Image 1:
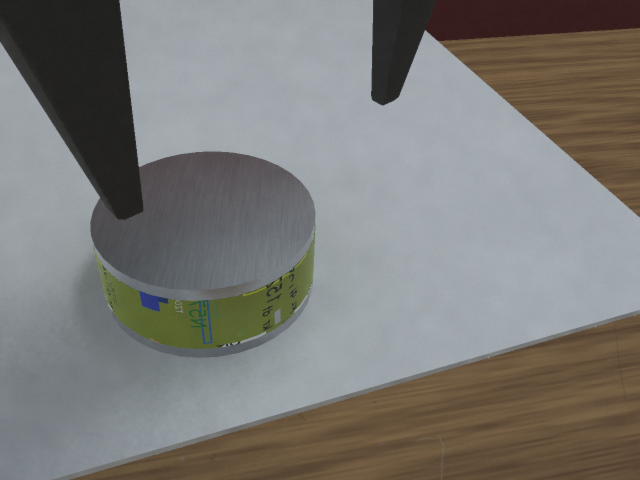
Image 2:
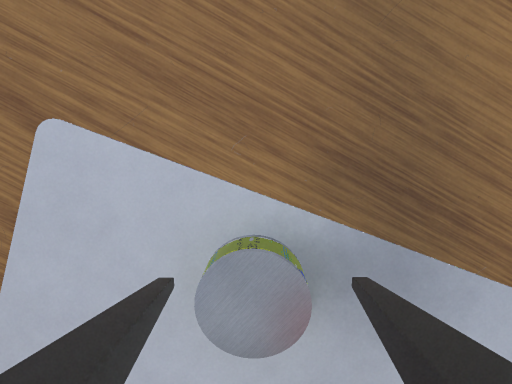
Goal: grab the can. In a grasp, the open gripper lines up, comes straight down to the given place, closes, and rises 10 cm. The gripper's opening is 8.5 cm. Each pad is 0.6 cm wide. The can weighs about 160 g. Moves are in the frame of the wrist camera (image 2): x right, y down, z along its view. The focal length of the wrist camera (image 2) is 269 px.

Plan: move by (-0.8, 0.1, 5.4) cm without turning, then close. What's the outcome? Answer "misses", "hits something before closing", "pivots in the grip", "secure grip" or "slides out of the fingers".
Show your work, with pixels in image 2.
Open fingertips: (186, 257) and (311, 257)
Their height above the table: 3.9 cm
Way in: clear.
Between the pads: nothing. They close 0.4 cm short of it.
Answer: misses

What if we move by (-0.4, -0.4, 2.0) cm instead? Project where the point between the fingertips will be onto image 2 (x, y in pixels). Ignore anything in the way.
(254, 263)

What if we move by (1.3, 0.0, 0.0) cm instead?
(289, 281)

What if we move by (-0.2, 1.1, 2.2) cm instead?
(257, 288)

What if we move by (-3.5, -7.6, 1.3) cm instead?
(195, 129)
